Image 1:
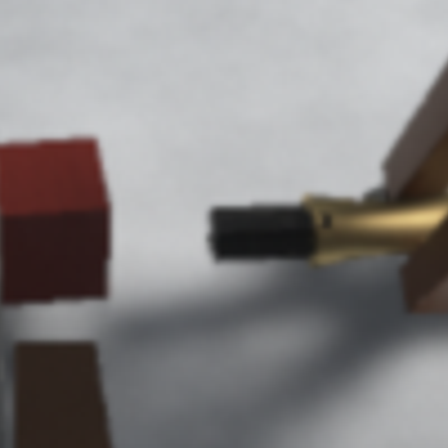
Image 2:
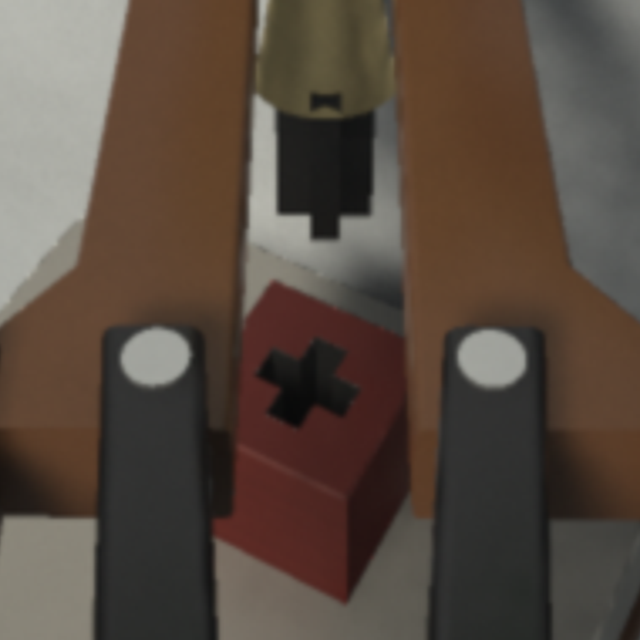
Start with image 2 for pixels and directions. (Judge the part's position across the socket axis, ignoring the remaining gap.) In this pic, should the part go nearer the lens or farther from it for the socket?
Nearer
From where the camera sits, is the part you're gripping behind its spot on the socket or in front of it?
Behind
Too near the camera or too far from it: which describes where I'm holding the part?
Too far from it.
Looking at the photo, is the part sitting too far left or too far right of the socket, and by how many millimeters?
Too far right, 2.3 mm
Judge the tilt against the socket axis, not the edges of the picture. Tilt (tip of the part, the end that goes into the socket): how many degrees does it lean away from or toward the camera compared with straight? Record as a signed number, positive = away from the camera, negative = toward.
-3°
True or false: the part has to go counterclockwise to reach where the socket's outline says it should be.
False.
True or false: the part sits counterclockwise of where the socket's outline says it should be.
True.
